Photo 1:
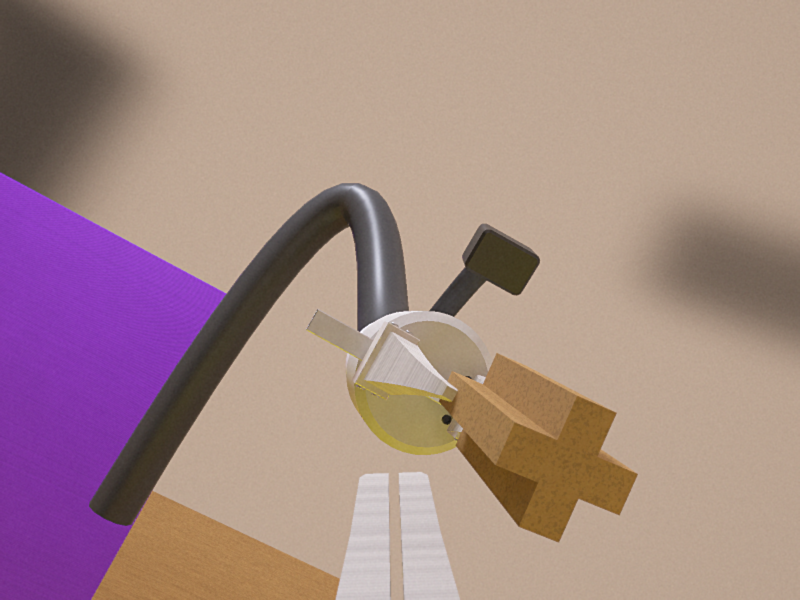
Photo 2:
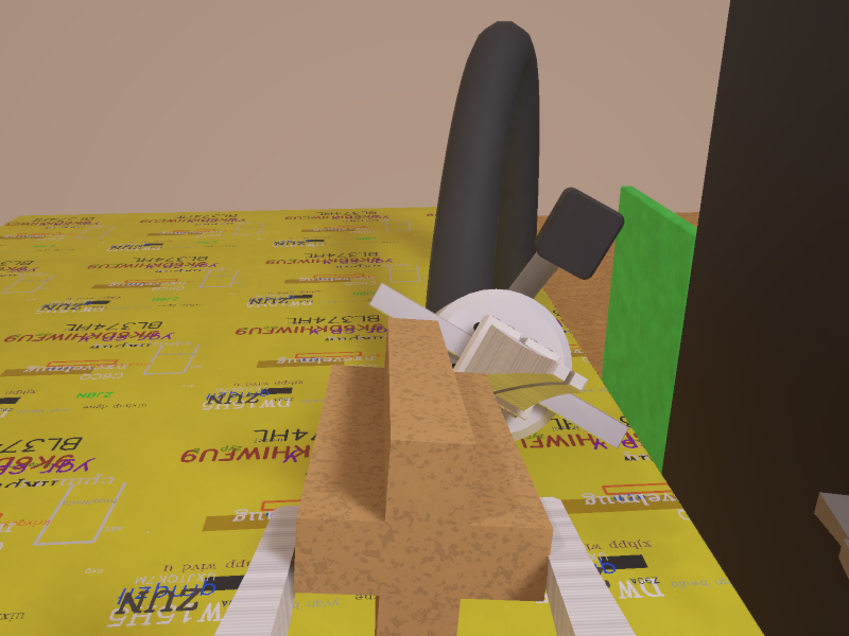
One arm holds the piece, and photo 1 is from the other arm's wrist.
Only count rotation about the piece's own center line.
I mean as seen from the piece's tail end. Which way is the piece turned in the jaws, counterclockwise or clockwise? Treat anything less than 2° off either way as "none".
clockwise

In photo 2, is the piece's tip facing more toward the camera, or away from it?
away

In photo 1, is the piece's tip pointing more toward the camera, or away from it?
toward
